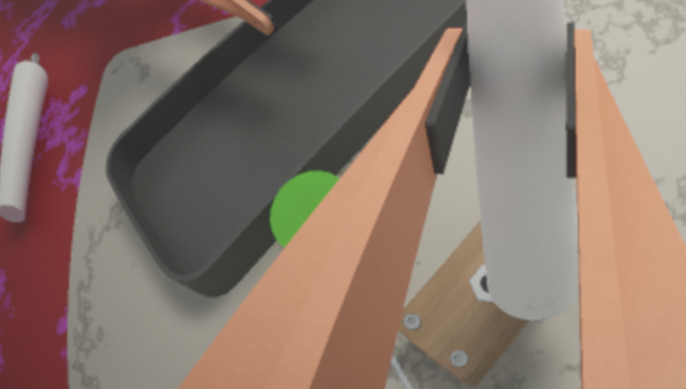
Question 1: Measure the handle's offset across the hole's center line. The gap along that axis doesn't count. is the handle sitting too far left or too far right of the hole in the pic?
too far right
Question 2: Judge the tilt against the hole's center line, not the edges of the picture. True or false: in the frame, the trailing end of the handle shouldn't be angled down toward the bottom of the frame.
False
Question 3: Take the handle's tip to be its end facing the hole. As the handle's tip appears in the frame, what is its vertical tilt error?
Tip tilted down
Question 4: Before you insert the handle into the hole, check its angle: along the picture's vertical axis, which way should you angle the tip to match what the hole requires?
Up
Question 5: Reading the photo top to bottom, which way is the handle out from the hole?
Toward the bottom
